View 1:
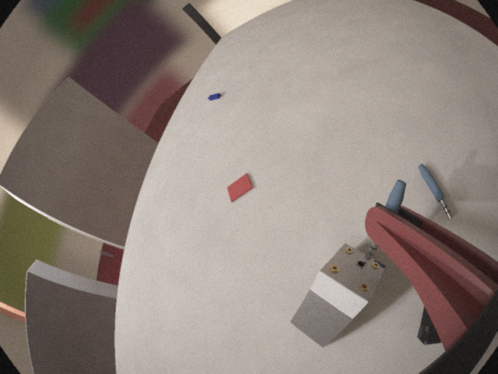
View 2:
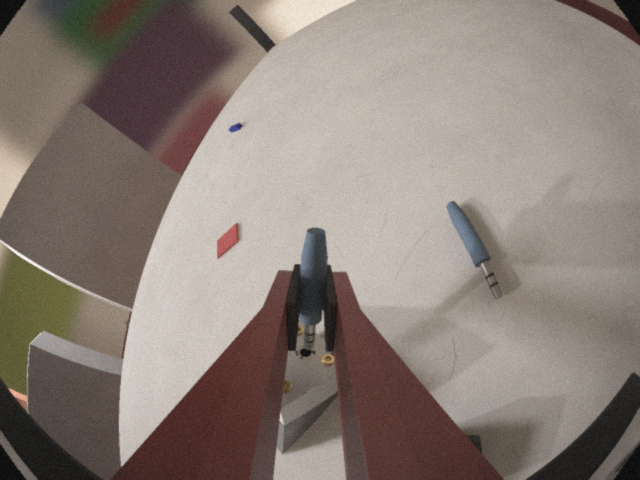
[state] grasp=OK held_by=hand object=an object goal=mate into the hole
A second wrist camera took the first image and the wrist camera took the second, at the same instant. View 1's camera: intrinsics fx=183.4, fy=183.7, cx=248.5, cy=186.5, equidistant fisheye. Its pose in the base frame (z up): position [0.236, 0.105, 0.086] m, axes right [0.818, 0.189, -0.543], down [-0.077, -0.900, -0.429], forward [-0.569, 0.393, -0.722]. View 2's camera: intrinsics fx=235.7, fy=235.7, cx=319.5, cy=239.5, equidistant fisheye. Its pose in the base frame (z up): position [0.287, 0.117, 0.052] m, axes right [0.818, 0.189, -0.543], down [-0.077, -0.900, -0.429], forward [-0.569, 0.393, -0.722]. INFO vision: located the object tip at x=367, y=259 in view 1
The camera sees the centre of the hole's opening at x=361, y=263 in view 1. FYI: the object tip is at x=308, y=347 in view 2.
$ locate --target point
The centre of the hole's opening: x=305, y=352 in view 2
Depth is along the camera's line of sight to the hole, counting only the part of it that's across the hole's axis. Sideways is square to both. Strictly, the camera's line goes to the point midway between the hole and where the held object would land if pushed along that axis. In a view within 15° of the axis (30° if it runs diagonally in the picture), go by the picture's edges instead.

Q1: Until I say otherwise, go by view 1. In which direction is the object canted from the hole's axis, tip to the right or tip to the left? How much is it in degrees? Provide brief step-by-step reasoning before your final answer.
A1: Tip at x=367, y=259
30 mm back along its center line: x=392, y=207
If it were straight, that would be at x=391, y=207
The difference has a component of 0.6 px to the right
At about 2.16 px/mm, that's 0.6 / 2.16 = 0.3 mm
Its rear end leans asin(0.3 / 30) = 1° that way, so its tip points to the left
Answer: Left, 1 degree

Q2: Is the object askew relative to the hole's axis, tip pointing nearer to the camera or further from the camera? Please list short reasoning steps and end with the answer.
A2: If it were straight, the object would be seen about 52° from end-on
It's seen about 54° from end-on
Its rear end leans 54 - 52 = 2° further from the camera, so its tip points nearer to the camera
Answer: Nearer

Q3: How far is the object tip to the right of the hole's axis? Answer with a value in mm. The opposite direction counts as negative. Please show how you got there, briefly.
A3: Tip at x=367, y=259, hole at x=361, y=263
Gap along the axis ≈ 4.5 mm
Pushed straight in, it lands at x=363, y=265
Its miss has a component of 2.7 px to the right
Scale that way ≈ 1.78 px/mm
Offset = 2.7 / 1.78 = 1.5 mm
Answer: 1.5
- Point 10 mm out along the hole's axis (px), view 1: x=368, y=249
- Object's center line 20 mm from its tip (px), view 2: x=311, y=302
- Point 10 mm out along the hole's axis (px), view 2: x=305, y=334
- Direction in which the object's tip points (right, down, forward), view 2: [-0.07, 0.91, 0.41]
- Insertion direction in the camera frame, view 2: [-0.04, 0.90, 0.43]
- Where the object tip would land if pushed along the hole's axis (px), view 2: x=308, y=354
